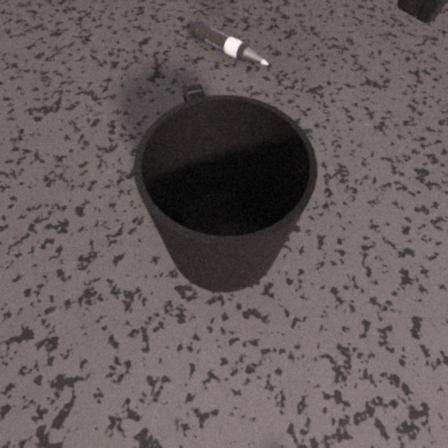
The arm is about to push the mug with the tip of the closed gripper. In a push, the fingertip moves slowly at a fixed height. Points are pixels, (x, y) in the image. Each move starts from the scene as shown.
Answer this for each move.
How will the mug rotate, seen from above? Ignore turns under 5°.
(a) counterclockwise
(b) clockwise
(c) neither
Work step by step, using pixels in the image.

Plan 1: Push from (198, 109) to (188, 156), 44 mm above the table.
Center of mass: (221, 206)
Looking along the push, its line passes 29 mm right of the center of mass.
Pushing on the right turns it counterclockwise.
Answer: a

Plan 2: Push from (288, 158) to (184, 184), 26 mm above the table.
Center of mass: (221, 206)
Looking along the push, its line passes 34 mm right of the center of mass.
Pushing on the right turns it counterclockwise.
Answer: a
